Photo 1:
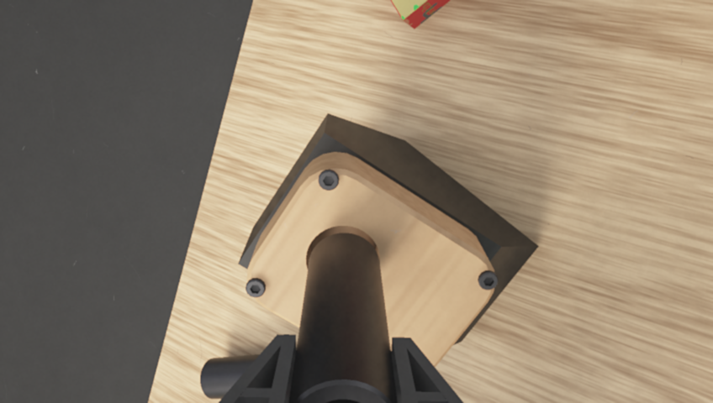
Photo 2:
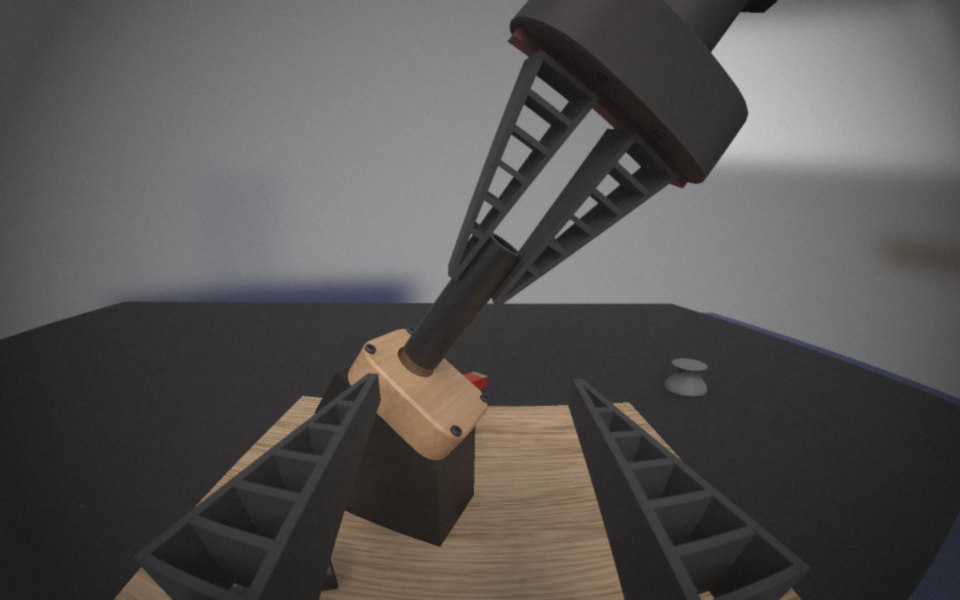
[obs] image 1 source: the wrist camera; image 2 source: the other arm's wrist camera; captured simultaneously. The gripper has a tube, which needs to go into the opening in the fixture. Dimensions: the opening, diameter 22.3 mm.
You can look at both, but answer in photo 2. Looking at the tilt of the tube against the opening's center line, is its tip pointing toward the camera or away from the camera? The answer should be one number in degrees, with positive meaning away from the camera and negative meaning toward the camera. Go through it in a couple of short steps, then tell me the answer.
If it were straight, the tube would be seen about 59° from end-on
It's seen about 59° from end-on
Its rear end leans 59 - 59 = 0°
Answer: 0

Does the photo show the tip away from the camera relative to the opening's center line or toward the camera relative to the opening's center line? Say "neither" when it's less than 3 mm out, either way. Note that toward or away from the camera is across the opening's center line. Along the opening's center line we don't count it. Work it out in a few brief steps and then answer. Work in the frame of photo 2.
Photo 2: tip at [421, 354], opening at [416, 361]
Photo 1: tip at [344, 266], opening at [342, 260]
Let g be the gap along the axis, d the offset away from photo 2's camera, and s the offset to the right in photo 2
s ≈ 0.2 mm
In photo 2 it looks 4.5 mm out along the axis: 0.84 g + 0.54 d = 4.5
In photo 1 it looks 1.6 mm out along the axis: 0.4 g - 0.86 d + 0.31 s = 1.6
Solving: g = 5.0 mm, d = 0.5 mm
Answer: neither
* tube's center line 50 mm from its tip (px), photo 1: [343, 361]
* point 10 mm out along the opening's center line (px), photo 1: [342, 274]
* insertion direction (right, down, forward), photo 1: [-0.01, -0.31, 0.95]
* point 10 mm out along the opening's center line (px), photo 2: [425, 348]
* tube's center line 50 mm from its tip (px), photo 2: [475, 281]
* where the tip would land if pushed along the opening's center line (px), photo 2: [416, 361]
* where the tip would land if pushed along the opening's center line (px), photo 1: [344, 259]

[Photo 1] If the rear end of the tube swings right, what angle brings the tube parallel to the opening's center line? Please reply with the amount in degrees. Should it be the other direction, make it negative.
0

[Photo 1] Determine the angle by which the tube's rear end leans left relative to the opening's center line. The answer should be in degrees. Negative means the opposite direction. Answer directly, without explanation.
0
